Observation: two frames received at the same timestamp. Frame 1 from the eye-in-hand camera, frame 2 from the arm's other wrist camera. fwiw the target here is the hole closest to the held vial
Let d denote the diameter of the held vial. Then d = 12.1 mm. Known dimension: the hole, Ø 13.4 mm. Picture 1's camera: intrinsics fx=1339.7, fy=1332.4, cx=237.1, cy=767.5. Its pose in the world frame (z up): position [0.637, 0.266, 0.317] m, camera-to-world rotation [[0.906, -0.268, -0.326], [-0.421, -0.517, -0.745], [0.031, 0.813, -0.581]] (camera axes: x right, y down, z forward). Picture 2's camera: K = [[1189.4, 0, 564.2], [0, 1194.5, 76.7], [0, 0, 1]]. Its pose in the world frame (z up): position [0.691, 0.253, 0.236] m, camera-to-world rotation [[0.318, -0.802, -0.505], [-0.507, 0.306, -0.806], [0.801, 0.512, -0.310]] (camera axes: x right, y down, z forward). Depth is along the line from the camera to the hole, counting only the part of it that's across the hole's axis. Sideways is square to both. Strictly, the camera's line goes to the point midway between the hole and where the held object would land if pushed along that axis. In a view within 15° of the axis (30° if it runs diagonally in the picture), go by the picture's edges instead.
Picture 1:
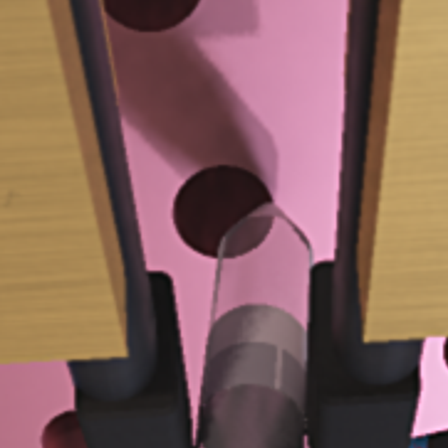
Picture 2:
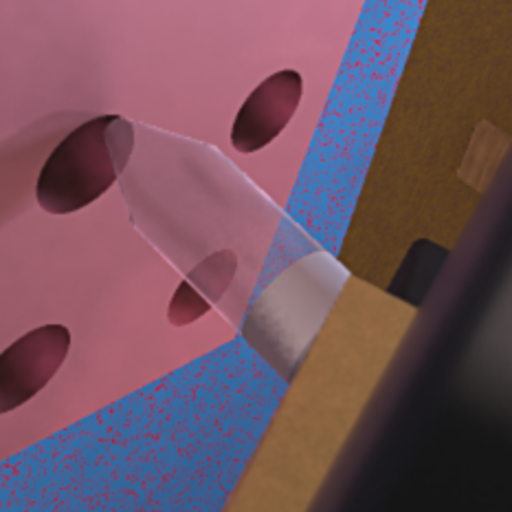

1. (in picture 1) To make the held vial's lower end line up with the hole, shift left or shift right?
left

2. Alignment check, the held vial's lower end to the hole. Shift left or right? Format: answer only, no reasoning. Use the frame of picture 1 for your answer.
left

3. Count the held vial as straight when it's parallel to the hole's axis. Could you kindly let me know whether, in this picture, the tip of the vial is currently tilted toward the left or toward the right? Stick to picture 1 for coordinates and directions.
The tip is tilted toward the right.

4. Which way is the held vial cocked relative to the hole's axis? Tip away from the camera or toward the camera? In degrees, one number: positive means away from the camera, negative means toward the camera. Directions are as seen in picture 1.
2
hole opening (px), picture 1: [223, 213]
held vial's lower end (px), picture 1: [269, 213]
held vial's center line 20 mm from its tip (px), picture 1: [262, 303]
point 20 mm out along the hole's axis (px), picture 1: [227, 306]
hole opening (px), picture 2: [87, 164]
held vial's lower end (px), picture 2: [115, 128]
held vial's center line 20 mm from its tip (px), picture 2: [230, 240]
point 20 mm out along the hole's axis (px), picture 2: [210, 263]
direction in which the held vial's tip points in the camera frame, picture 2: [-0.74, -0.59, 0.33]
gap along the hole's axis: 0.18 cm
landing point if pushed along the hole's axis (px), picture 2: [104, 119]
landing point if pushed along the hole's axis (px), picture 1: [269, 206]
